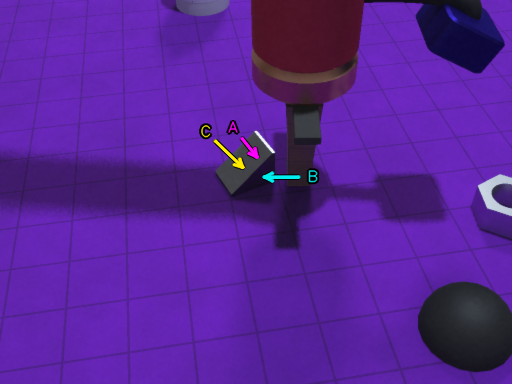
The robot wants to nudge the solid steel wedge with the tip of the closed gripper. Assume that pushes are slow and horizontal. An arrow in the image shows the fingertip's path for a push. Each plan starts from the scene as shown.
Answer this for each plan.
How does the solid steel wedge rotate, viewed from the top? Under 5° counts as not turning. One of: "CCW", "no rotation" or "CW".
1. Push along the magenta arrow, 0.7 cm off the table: CW
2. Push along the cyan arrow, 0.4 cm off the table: CW
